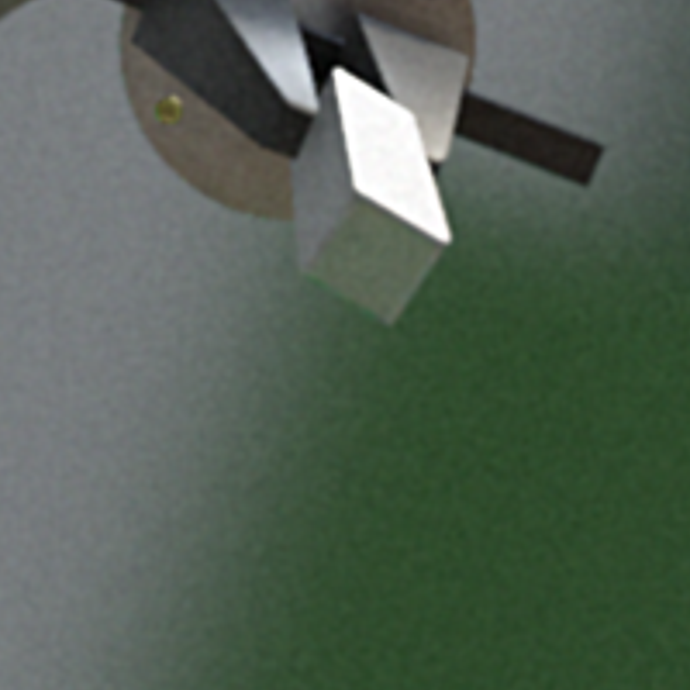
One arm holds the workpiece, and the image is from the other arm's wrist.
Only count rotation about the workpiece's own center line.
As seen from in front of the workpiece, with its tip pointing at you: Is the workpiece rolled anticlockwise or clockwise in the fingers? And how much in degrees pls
clockwise, 10 degrees
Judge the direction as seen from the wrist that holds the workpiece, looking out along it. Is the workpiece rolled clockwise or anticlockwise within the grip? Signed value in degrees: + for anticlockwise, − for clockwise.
+10
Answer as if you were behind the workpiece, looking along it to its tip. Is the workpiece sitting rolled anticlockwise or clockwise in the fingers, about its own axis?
anticlockwise
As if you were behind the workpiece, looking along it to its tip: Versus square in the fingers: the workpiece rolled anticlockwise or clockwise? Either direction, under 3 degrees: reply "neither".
anticlockwise
